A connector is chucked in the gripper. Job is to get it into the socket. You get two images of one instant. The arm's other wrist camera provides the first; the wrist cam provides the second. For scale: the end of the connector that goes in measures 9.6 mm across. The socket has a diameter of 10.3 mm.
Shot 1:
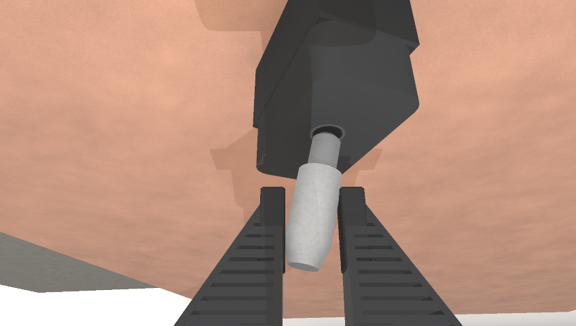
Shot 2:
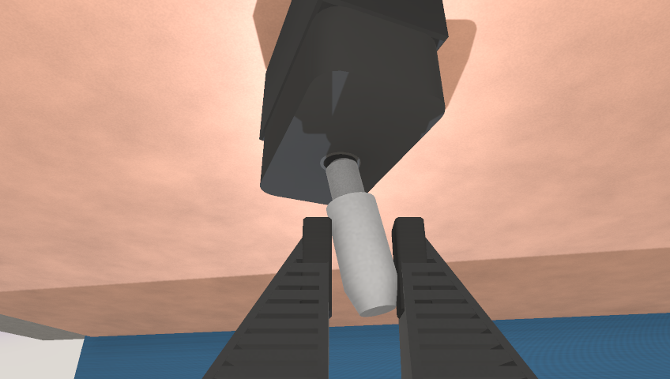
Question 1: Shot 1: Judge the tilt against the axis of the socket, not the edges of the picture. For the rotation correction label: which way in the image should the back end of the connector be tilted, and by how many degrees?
Right, 12°
